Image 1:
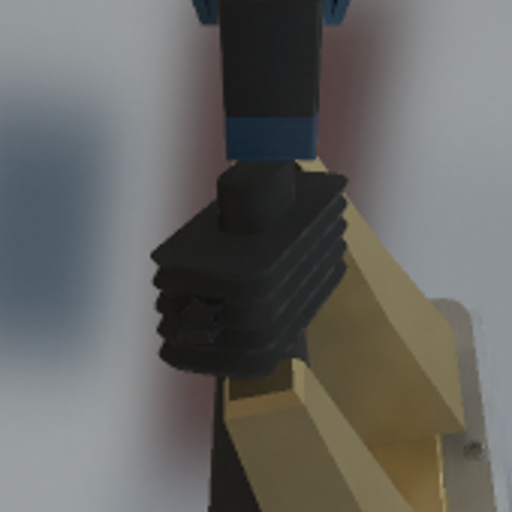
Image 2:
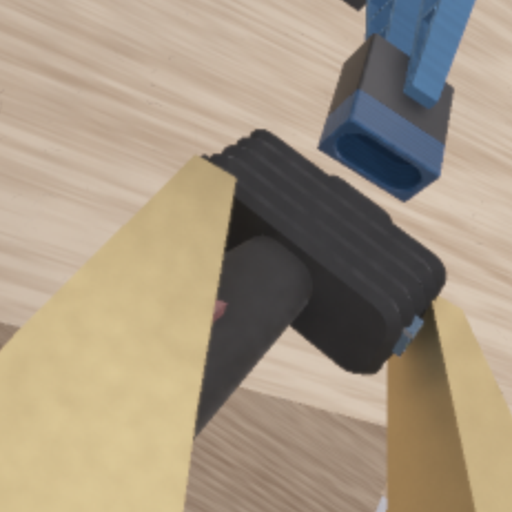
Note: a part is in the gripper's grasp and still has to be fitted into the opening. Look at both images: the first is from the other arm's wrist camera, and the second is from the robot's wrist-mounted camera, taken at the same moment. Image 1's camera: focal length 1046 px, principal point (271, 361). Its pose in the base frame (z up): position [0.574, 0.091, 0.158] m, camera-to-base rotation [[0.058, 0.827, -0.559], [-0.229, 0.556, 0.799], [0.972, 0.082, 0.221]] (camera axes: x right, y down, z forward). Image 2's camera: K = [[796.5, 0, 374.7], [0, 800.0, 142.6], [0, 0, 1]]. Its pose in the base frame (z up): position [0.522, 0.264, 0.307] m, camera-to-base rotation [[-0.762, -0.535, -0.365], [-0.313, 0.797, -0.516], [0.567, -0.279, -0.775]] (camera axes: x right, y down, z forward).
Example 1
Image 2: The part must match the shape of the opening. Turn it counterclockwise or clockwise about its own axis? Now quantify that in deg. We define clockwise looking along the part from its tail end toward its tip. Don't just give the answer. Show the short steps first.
Across its tip, its midline runs from (321, 181) to (392, 234)
Matched to the opening, that would run from (328, 172) to (384, 243)
So it's rolled about 20° counterclockwise
Final answer: clockwise, 20°
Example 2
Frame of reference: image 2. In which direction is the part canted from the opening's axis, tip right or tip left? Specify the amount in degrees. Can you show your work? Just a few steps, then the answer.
Tip at (356, 207)
30 mm back along its center line: (254, 293)
If it were straight, that would be at (320, 353)
The difference has a component of 77.2 px left
At about 6.34 px/mm, that's 77.2 / 6.34 = 12.2 mm
Its tail end leans asin(12.2 / 30) = 24° that way, so its tip points right
Final answer: right, 24°
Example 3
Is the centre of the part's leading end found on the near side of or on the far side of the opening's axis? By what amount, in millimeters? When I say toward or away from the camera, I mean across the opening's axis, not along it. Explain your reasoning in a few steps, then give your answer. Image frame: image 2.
Image 2: tip at (356, 207), opening at (378, 163)
Image 1: tip at (255, 167), opening at (271, 106)
Let g be the gap along the axis, d the offset away from image 2's camera, and s the offset to the right in image 2
s ≈ -2.1 mm
In image 2 it looks 8.9 mm out along the axis: 0.75 g + 0.66 d + 0.01 s = 8.9
In image 1 it looks 8.7 mm out along the axis: 0.74 g - 0.3 d - 0.6 s = 8.7
Solving: g = 10.6 mm, d = 1.4 mm
Final answer: far side, 1.4 mm
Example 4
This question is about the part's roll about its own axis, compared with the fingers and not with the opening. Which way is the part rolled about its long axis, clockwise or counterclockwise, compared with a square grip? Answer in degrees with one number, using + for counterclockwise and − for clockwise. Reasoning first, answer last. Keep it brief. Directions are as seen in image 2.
Across its tip, its midline runs from (321, 181) to (392, 234)
Square in the fingers, that would run from (327, 172) to (384, 243)
So it's rolled about 19° counterclockwise
Final answer: 19
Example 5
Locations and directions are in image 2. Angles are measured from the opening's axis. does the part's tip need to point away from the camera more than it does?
no
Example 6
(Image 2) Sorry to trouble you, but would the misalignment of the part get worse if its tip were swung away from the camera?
Yes
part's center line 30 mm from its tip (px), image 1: (262, 349)
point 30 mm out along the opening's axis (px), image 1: (271, 247)
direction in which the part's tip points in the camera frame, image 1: [-0.03, -0.88, -0.47]
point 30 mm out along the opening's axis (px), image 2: (347, 295)
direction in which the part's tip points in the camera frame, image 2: [0.51, -0.38, 0.77]
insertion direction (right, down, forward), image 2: [0.17, -0.71, 0.68]
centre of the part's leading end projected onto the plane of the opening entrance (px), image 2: (366, 165)
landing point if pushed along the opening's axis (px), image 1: (254, 112)
